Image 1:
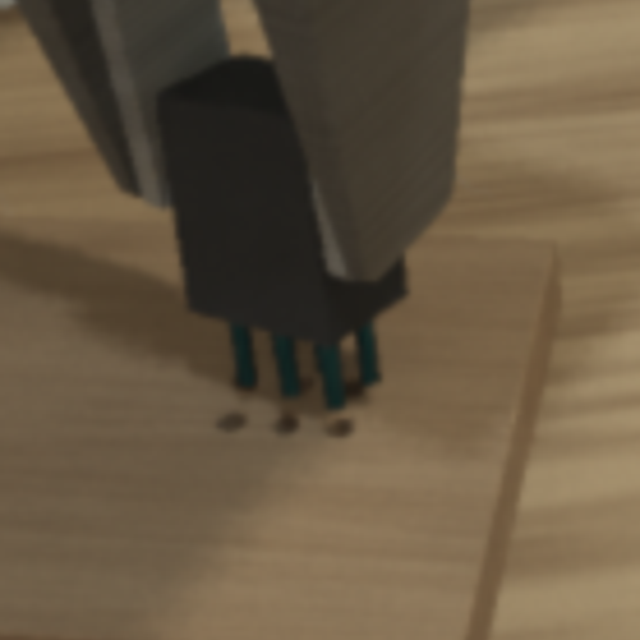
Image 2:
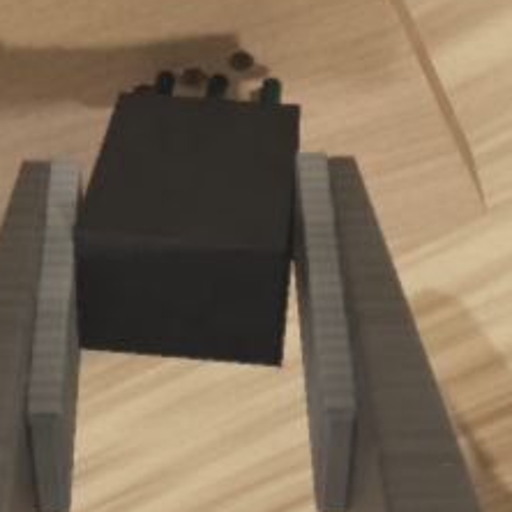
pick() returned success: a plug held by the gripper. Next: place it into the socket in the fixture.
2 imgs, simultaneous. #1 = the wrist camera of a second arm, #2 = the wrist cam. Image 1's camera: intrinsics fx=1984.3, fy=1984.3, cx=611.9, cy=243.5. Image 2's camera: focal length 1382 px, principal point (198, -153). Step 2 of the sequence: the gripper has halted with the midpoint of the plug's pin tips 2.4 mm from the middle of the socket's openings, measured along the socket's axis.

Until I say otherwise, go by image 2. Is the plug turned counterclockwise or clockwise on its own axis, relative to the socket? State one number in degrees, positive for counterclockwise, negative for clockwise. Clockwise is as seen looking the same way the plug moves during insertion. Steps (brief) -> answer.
Across its tip, its midline runs from (158, 101) to (278, 110)
Matched to the socket, that would run from (163, 122) to (274, 89)
So it's rolled about 23° clockwise
Final answer: -23
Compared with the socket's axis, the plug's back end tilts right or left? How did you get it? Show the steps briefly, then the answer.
Tip at (218, 106)
20 mm back along its center line: (192, 232)
If it were straight, that would be at (225, 275)
The difference has a component of 31.2 px left
At about 12.05 px/mm, that's 31.2 / 12.05 = 2.6 mm
Its back end leans asin(2.6 / 20) = 7° that way, so its tip points right
Final answer: left
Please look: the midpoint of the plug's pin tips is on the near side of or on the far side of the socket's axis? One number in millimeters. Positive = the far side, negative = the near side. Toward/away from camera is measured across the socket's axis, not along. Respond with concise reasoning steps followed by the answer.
Image 2: tip at (218, 106), socket at (203, 97)
Image 1: tip at (309, 381), socket at (293, 403)
Let g be the gap along the axis, d the offset away from image 2's camera, and s the offset to the right in image 2
s ≈ 1.5 mm
In image 2 it looks 0.9 mm out along the axis: 0.69 g + 0.72 d - 0.01 s = 0.9
In image 1 it looks 1.6 mm out along the axis: 0.72 g - 0.49 d - 0.48 s = 1.6
Solving: g = 2.5 mm, d = -1.1 mm
Final answer: -1.1
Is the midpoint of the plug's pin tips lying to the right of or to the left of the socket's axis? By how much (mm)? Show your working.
Tip at (218, 106), socket at (203, 97)
Gap along the axis ≈ 2.4 mm
Pushed straight in, it lands at (217, 88)
Its miss has a component of 14.9 px right
Scale that way ≈ 10.27 px/mm
Offset = 14.9 / 10.27 = 1.5 mm
Final answer: right, 1.5 mm
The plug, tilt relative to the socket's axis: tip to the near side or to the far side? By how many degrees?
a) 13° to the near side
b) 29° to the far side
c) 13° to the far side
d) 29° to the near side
c
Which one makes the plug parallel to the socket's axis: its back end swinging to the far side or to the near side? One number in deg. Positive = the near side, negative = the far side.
-13
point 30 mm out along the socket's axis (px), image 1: (235, 143)
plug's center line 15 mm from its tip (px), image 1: (289, 231)
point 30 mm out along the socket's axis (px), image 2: (210, 362)
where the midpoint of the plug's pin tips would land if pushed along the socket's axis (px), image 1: (313, 400)
